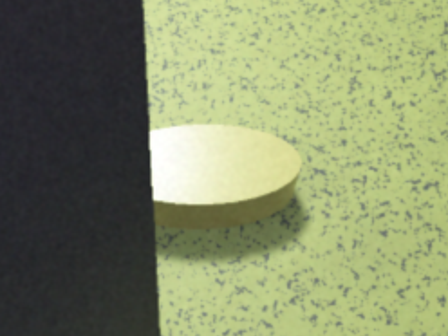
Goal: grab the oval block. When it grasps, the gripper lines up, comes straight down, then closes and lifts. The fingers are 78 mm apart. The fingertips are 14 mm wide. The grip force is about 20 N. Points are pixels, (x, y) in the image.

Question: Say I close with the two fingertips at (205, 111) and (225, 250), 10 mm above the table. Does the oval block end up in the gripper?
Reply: Yes.
